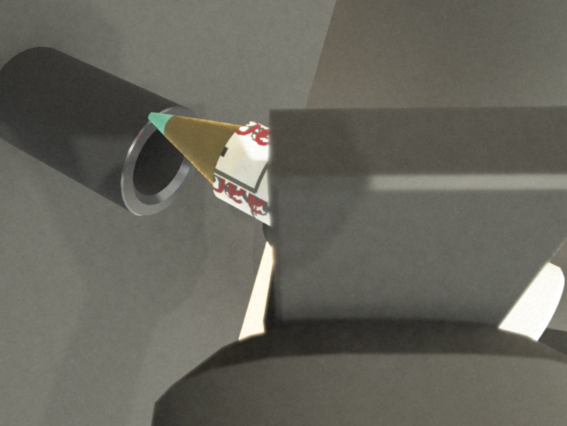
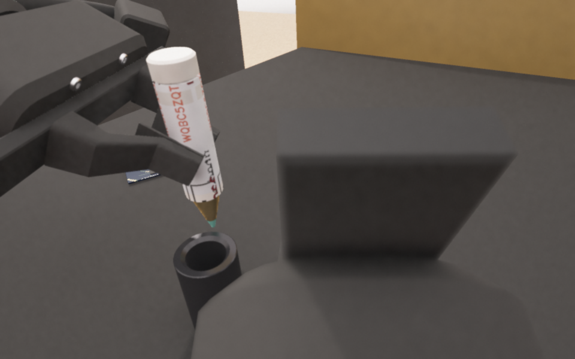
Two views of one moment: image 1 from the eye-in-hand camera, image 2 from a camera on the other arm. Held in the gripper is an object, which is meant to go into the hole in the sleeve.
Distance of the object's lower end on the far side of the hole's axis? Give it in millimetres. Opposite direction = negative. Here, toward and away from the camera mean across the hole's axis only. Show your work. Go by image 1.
Image 1: leading end at (151, 116), hole at (165, 163)
Image 2: leading end at (213, 226), hole at (205, 252)
Let g be the gap along the axis, d the offset away from image 1's camera, and s the offset downward in image 1
s ≈ -8.8 mm
In image 1 it looks -7.8 mm out along the axis: 0.84 g + 0.55 d + 0.02 s = -7.8
In image 2 it looks 12.1 mm out along the axis: 0.73 g - 0.68 d - 0.07 s = 12.1
Solving: g = 1.2 mm, d = -15.6 mm
Answer: -15.6
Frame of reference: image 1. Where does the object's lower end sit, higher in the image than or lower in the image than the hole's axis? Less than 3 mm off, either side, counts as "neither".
higher
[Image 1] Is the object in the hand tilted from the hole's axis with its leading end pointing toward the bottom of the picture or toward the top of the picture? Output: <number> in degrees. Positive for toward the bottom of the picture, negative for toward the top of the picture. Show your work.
Leading end at (151, 116)
50 mm back along its center line: (341, 213)
If it were straight, that would be at (342, 205)
The difference has a component of 7.2 px toward the bottom of the picture
At about 5.0 px/mm, that's 7.2 / 5.0 = 1.4 mm
Its back end leans asin(1.4 / 50) = 2° that way, so its leading end points toward the top of the picture
Answer: -2
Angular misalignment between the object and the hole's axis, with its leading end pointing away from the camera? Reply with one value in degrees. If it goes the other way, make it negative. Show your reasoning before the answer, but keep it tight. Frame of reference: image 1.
If it were straight, the object would be seen about 53° from end-on
It's seen about 56° from end-on
Its back end leans 56 - 53 = 3° further from the camera, so its leading end points nearer to the camera
Answer: -3
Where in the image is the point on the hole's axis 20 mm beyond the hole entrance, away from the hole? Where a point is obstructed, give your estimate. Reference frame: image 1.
(227, 194)
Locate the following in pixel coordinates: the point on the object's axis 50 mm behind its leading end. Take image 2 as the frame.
(193, 145)
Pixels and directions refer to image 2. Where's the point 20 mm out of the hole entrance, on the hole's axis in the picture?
(197, 221)
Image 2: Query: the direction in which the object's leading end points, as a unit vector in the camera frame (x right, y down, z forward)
[0.06, 0.80, 0.59]
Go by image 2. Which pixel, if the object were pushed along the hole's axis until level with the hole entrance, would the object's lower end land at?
(213, 227)
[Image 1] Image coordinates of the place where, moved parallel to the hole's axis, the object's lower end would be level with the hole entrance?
(147, 114)
